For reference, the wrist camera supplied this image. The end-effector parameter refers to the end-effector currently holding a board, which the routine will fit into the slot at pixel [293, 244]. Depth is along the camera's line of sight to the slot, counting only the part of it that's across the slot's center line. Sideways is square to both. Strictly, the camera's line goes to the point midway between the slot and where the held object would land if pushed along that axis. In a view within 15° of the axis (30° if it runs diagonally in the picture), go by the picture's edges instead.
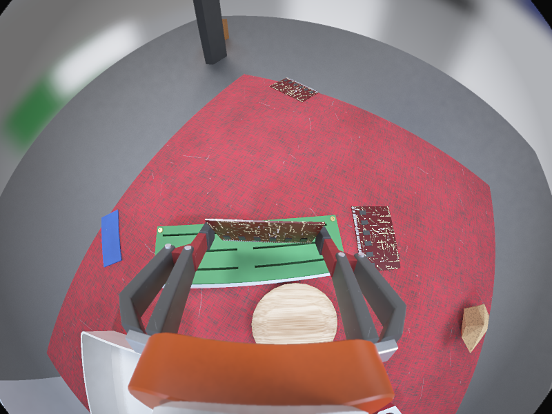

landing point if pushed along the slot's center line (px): (265, 248)
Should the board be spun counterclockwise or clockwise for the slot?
Counterclockwise
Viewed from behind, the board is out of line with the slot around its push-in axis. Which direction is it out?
Clockwise
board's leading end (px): (266, 241)
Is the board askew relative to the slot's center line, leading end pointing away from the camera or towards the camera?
away
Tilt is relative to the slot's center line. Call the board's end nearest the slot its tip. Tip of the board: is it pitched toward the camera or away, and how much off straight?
Away, 5°
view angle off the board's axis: 14°
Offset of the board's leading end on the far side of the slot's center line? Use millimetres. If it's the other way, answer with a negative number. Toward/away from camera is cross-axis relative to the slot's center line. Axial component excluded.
-15.9
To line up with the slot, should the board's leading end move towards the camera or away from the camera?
away
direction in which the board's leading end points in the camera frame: [0.00, 0.39, 0.92]
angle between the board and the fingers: 44°
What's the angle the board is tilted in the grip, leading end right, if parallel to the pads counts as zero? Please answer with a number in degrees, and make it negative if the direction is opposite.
3
